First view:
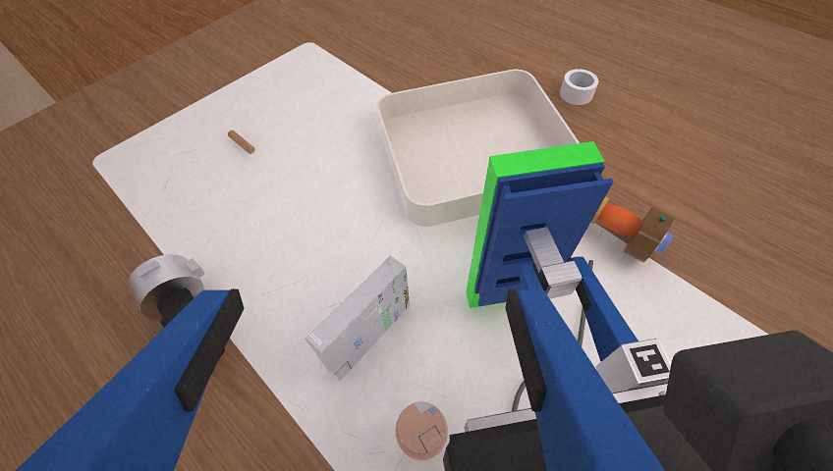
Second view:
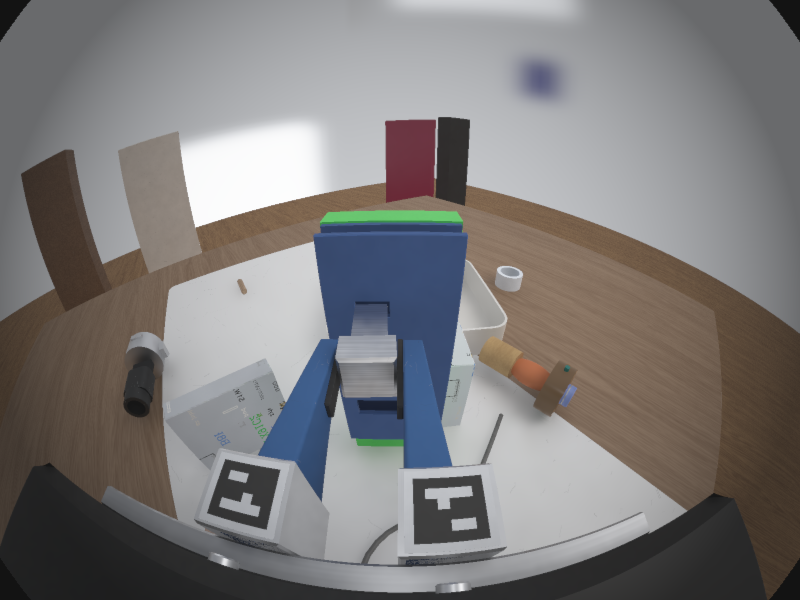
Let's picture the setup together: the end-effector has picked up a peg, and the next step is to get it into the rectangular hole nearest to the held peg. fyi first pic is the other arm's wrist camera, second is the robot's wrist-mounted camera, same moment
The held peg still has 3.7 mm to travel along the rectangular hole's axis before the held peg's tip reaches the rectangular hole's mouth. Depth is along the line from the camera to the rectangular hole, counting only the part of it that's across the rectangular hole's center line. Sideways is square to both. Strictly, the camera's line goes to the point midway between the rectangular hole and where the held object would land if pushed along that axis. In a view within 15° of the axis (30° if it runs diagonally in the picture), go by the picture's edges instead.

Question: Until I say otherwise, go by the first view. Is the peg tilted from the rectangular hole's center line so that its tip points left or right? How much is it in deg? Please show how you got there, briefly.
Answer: Tip at (535, 231)
30 mm back along its center line: (556, 279)
If it were straight, that would be at (554, 279)
The difference has a component of 2.7 px right
At about 2.01 px/mm, that's 2.7 / 2.01 = 1.3 mm
Its rear end leans asin(1.3 / 30) = 2° that way, so its tip points left
So: 2 degrees left
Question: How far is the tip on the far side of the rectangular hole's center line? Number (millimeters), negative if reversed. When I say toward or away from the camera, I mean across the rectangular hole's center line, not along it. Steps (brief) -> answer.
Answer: The first view: tip at (535, 231), rectangular hole at (532, 228)
The second view: tip at (371, 310), rectangular hole at (372, 309)
Let g be the gap along the axis, d the offset away from the first view's camera, and s the offset to the right in the first view
s ≈ 0.9 mm
In the first view it looks 2.2 mm out along the axis: 0.87 g + 0.49 d = 2.2
In the second view it looks -0.2 mm across the axis (right is positive): 0.53 d + 0.85 s = -0.2
Solving: g = 3.6 mm, d = -1.8 mm
So: -1.8
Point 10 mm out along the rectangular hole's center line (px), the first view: (538, 243)
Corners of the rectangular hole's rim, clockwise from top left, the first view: (521, 226), (546, 222), (542, 230), (518, 234)
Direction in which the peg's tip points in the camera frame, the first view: [-0.21, -0.81, 0.54]
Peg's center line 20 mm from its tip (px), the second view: (369, 344)
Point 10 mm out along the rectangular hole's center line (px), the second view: (370, 324)
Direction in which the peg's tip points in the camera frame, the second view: [-0.05, -0.54, 0.84]
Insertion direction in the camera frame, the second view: [0.00, -0.54, 0.84]
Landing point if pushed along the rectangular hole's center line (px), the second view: (372, 305)
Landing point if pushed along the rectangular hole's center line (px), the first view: (533, 226)
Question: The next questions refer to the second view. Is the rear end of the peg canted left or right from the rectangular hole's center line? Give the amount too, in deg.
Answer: 3 degrees right
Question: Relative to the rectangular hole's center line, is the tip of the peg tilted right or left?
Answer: Left
